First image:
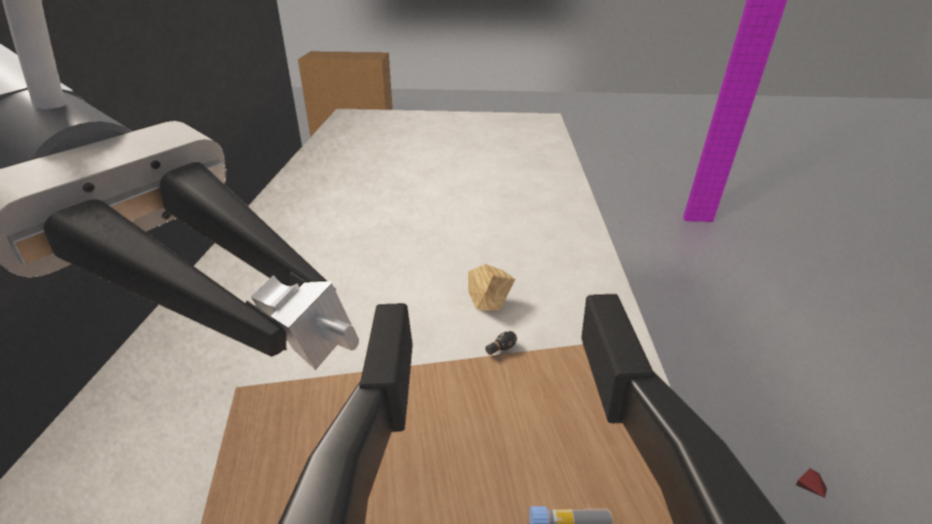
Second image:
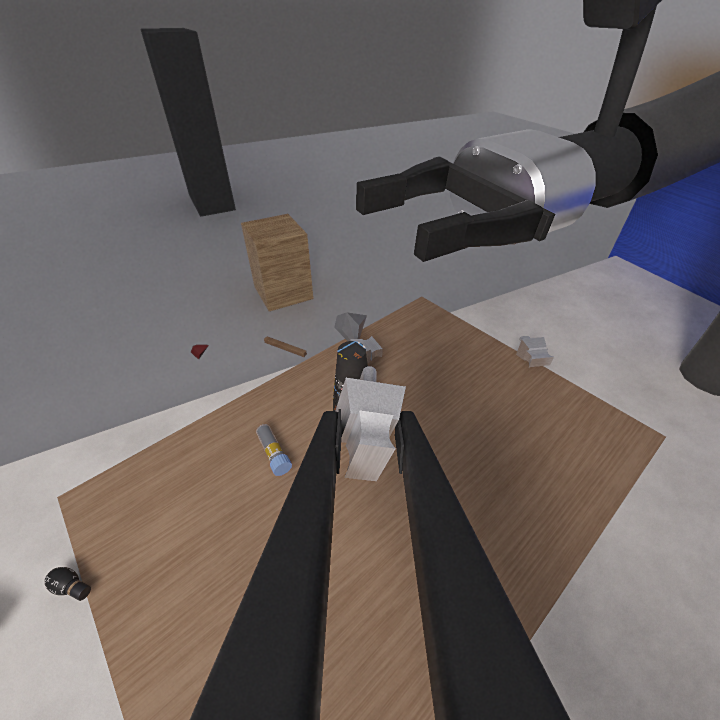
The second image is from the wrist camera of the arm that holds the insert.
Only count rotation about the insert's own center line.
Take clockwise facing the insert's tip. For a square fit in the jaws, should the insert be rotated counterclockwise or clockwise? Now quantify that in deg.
clockwise, 13 degrees
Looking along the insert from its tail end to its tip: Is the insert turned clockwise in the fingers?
yes
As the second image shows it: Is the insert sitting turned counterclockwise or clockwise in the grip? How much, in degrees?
clockwise, 13 degrees
